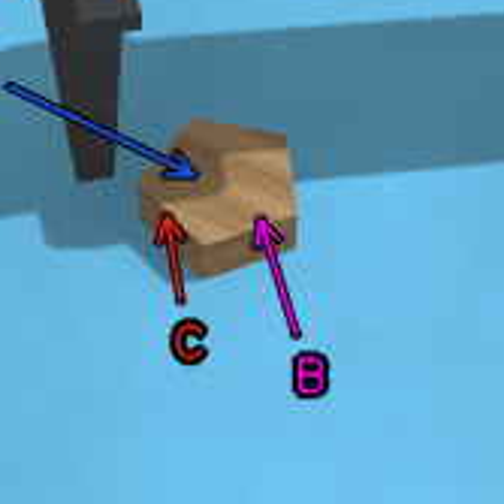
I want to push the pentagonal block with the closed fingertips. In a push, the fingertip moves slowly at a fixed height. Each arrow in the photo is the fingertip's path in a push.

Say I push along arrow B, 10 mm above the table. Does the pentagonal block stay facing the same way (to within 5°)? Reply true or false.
false

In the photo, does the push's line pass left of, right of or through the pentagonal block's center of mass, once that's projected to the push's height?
Right of it

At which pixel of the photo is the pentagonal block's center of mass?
[222, 196]

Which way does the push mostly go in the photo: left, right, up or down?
up

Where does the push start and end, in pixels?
From [296, 335] to [260, 220]
